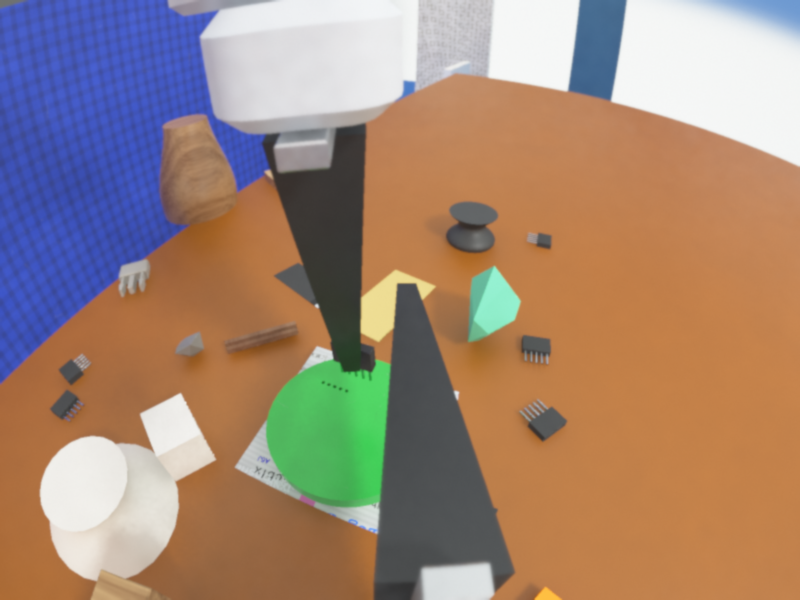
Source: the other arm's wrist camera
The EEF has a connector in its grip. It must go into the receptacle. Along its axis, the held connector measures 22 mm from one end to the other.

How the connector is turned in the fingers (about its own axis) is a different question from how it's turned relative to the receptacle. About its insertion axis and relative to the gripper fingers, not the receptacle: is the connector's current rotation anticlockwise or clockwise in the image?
clockwise
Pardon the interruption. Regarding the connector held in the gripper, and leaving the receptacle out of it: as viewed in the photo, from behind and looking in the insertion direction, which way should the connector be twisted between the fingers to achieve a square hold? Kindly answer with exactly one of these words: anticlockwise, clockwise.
anticlockwise
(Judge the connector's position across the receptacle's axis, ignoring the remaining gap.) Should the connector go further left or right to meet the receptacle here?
left
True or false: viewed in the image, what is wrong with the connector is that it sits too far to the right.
True
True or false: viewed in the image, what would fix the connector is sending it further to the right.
False
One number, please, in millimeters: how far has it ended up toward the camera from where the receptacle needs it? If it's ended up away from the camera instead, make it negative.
+16.0 mm
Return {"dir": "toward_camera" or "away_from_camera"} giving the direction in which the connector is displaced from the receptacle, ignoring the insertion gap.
{"dir": "toward_camera"}
